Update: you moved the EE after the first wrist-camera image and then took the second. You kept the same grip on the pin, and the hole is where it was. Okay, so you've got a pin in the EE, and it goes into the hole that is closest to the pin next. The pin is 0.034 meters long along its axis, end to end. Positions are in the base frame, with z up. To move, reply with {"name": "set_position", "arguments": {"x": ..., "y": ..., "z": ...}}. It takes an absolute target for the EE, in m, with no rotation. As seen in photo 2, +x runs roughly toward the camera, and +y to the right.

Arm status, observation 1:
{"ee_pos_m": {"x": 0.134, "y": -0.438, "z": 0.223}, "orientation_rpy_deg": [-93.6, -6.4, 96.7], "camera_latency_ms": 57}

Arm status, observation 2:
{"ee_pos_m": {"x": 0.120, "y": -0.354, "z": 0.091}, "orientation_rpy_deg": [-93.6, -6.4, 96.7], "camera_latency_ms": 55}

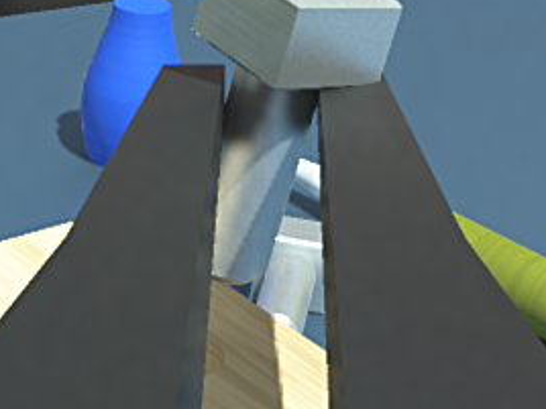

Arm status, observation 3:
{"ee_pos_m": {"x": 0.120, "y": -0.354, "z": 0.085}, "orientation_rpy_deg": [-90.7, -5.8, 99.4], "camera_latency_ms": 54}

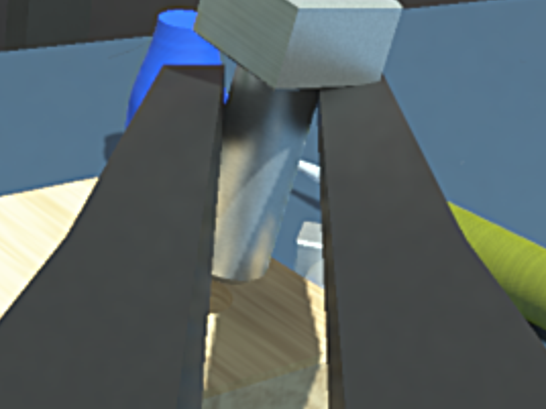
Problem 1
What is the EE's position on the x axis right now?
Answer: 0.120 m

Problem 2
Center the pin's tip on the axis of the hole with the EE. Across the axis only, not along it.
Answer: {"name": "set_position", "arguments": {"x": 0.121, "y": -0.357, "z": 0.085}}
